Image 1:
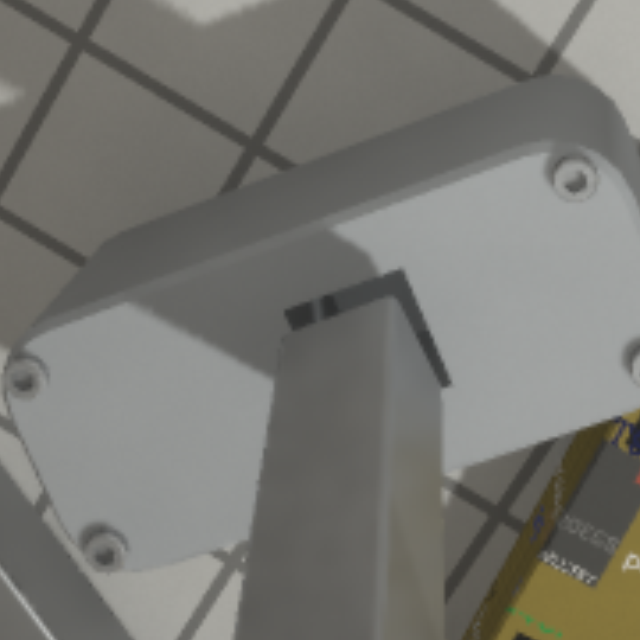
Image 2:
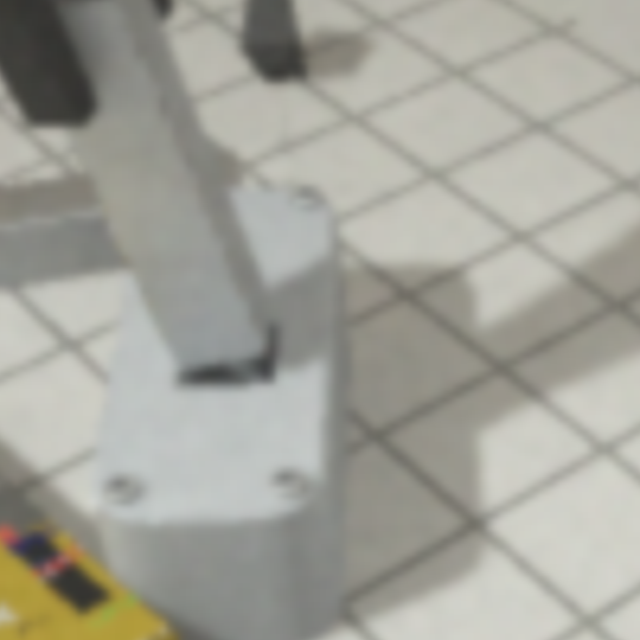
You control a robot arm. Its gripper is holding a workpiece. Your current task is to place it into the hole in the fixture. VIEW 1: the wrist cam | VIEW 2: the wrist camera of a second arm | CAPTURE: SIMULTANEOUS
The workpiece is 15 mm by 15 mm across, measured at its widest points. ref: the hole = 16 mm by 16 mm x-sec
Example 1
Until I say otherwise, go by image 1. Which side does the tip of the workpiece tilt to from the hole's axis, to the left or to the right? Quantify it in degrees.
left, 8.4°
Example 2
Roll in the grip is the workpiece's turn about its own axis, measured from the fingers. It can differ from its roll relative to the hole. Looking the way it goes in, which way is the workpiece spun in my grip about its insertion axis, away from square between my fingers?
Counterclockwise
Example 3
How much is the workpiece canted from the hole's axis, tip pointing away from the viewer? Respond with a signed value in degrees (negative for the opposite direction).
-7.6
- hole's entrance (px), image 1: [367, 347]
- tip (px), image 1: [361, 365]
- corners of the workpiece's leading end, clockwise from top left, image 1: [278, 336], [394, 293], [444, 393], [330, 434]
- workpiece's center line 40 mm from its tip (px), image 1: [343, 626]
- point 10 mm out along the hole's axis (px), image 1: [355, 385]
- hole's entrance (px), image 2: [227, 354]
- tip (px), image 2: [224, 331]
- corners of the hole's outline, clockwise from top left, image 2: [182, 325], [279, 321], [274, 384], [173, 388]
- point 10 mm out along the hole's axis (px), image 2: [220, 305]
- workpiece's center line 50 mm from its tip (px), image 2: [110, 69]
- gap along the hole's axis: 4.7 mm
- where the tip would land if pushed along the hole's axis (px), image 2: [227, 354]
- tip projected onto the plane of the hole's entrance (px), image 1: [367, 347]
